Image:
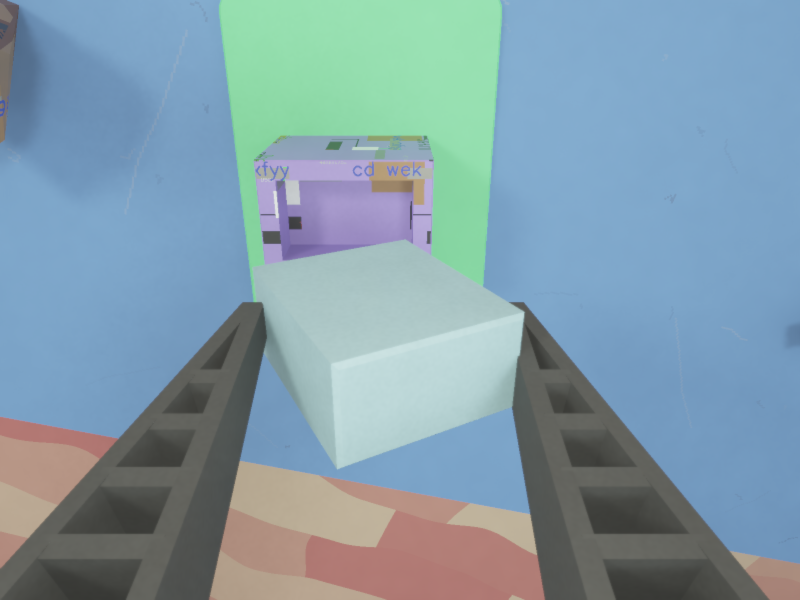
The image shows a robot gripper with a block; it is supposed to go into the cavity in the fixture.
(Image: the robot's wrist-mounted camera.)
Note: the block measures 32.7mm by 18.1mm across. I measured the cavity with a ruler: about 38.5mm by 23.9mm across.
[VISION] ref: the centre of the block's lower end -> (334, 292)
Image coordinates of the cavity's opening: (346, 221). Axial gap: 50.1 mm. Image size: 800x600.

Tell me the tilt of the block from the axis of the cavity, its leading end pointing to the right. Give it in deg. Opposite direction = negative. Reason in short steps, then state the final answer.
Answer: Leading end at (334, 292)
30 mm back along its center line: (403, 358)
If it were straight, that would be at (315, 370)
The difference has a component of 83.8 px to the right
At about 6.13 px/mm, that's 83.8 / 6.13 = 13.7 mm
Its back end leans asin(13.7 / 30) = 27° that way, so its leading end points to the left
Answer: -27
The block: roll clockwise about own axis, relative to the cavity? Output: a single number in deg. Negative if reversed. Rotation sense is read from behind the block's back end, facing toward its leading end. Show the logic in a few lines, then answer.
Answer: Across its leading end, its midline runs from (260, 307) to (400, 278)
Matched to the cavity, that would run from (260, 307) to (400, 278)
So it's rolled about 0°
Answer: 0
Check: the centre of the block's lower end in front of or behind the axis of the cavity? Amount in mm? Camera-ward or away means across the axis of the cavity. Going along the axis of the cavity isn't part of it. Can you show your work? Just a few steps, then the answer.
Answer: Leading end at (334, 292), cavity at (346, 221)
Gap along the axis ≈ 50.1 mm
Pushed straight in, it lands at (351, 219)
Its miss has a component of 3.5 px toward the viewer
Scale that way ≈ 3.33 px/mm
Offset = 3.5 / 3.33 = 1.1 mm
Answer: In front, 1.1 mm
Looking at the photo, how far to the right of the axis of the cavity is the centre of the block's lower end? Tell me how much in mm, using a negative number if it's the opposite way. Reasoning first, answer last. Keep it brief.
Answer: Leading end at (334, 292), cavity at (346, 221)
Gap along the axis ≈ 50.1 mm
Pushed straight in, it lands at (351, 219)
Its miss has a component of 5.1 px to the right
Scale that way ≈ 3.51 px/mm
Offset = 5.1 / 3.51 = 1.5 mm
Answer: +1.5
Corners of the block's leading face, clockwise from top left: (255, 268), (400, 242), (400, 311), (264, 344)
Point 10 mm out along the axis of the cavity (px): (343, 232)
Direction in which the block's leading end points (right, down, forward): [-0.47, -0.38, 0.80]
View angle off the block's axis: 32°
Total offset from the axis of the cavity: 1.8 mm
